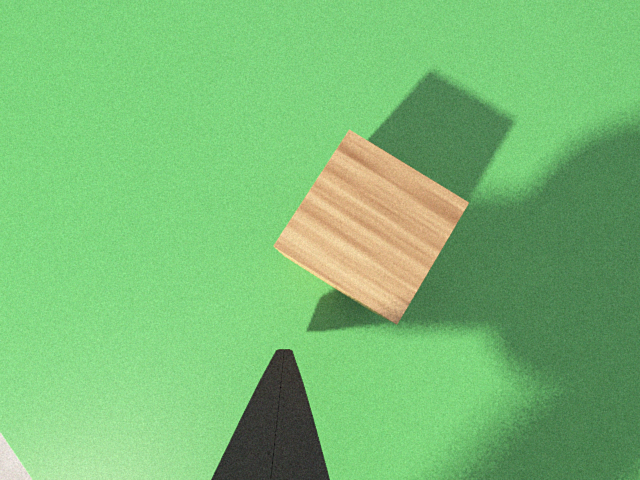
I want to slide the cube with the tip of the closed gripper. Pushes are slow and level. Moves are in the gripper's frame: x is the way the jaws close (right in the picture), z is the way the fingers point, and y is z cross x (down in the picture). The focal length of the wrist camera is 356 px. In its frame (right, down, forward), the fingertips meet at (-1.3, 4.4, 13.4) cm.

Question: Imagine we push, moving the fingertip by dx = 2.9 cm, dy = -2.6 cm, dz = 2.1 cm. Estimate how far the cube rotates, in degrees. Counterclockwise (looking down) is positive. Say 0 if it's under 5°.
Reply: 15
